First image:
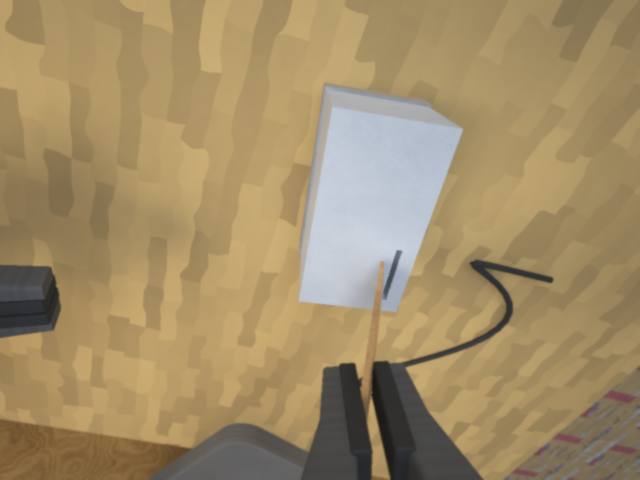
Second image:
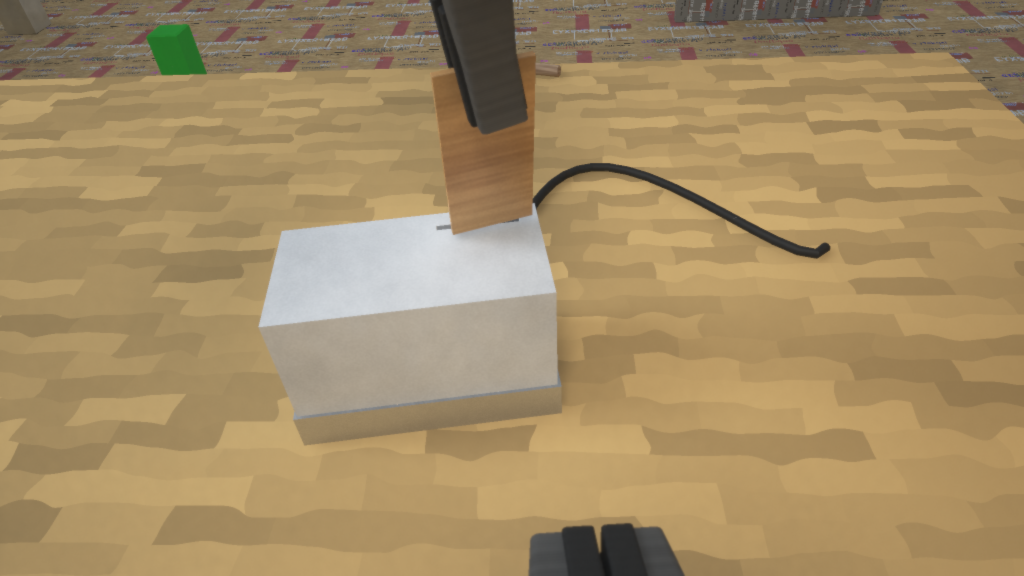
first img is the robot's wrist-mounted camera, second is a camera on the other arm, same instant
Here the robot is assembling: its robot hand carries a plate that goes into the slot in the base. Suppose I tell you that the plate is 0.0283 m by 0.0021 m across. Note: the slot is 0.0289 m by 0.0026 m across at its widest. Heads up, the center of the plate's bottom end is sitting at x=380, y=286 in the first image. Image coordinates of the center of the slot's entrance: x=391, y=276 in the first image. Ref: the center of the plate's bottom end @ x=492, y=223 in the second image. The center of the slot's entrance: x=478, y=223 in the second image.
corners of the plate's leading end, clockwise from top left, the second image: x=451, y=231, x=530, y=211, x=532, y=215, x=453, y=235
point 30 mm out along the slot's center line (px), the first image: x=406, y=323
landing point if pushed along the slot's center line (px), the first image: x=379, y=283

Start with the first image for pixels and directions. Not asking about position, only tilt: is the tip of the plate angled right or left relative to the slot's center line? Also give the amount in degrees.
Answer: right, 13°

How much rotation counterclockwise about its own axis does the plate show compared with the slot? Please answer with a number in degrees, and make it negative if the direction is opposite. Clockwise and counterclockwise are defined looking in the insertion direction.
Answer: +11

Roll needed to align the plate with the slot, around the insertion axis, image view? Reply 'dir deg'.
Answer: cw 11
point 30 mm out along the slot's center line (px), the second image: x=469, y=146
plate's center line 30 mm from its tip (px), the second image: x=488, y=160
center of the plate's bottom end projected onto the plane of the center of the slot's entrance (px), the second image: x=492, y=228
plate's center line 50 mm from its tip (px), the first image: x=369, y=373

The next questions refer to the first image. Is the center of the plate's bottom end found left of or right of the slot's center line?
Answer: left

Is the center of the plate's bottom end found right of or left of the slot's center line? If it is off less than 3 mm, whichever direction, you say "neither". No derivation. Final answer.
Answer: left

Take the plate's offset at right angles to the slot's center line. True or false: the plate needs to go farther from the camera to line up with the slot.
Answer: False

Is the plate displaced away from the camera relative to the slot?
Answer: Yes
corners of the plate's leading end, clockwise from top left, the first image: x=380, y=260, x=384, y=261, x=381, y=310, x=376, y=309
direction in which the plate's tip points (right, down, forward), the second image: [0.01, 0.56, 0.83]
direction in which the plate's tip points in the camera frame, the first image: [0.23, -0.48, 0.85]

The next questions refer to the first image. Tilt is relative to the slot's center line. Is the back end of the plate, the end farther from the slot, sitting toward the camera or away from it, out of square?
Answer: Toward the camera

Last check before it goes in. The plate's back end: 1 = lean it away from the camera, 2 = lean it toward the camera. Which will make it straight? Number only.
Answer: 1

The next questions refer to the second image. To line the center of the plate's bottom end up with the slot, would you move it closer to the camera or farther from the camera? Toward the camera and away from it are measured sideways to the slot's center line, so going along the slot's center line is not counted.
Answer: farther

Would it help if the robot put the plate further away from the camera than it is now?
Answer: Yes
